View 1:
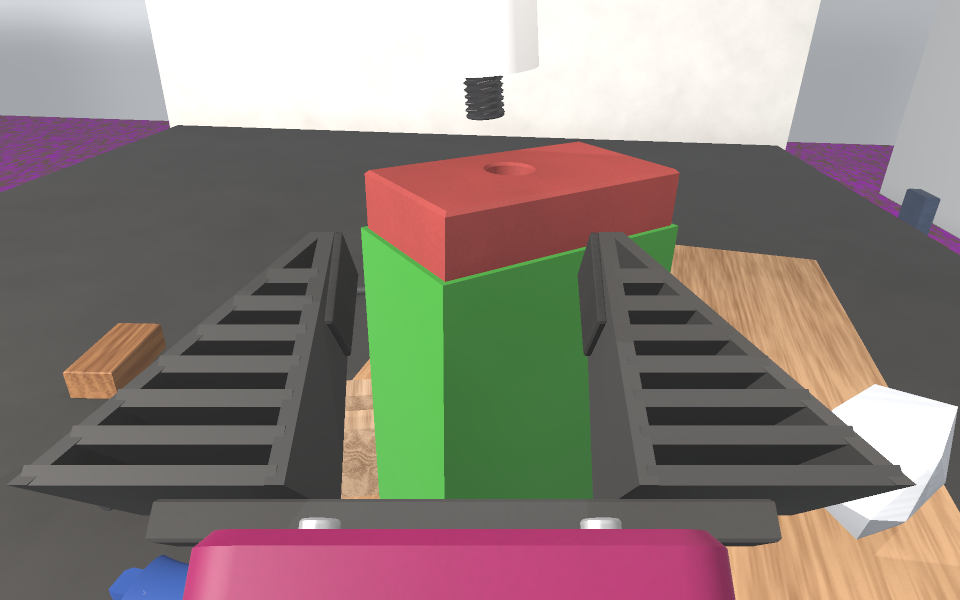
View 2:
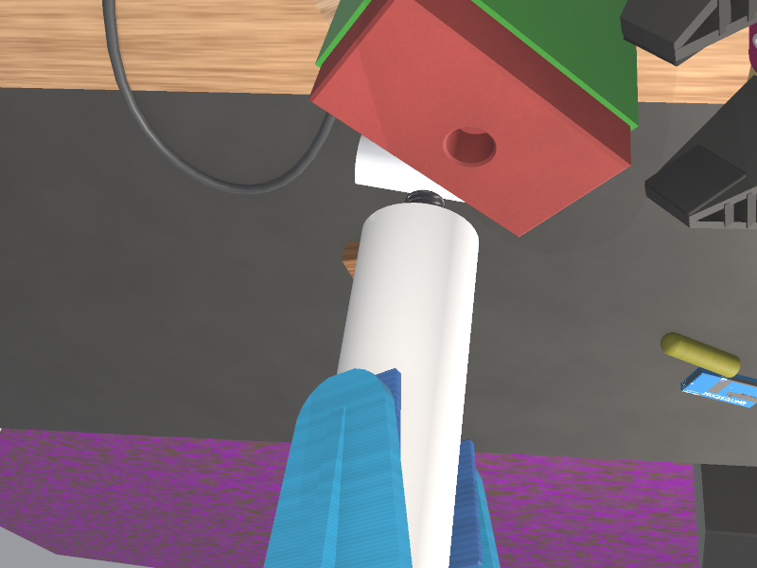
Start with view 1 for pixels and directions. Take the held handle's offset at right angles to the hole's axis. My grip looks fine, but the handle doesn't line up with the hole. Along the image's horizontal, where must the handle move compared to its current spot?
To the right of it.

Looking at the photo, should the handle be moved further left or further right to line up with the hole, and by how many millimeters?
Further right, 6.3 mm

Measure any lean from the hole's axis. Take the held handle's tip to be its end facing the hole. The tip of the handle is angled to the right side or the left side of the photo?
It is angled to the right side.

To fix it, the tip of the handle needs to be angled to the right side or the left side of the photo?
It needs to be angled to the left side.

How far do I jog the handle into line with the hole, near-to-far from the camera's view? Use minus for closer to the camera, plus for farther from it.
-11.4 mm

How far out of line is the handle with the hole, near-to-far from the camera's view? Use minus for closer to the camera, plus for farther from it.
+11.4 mm
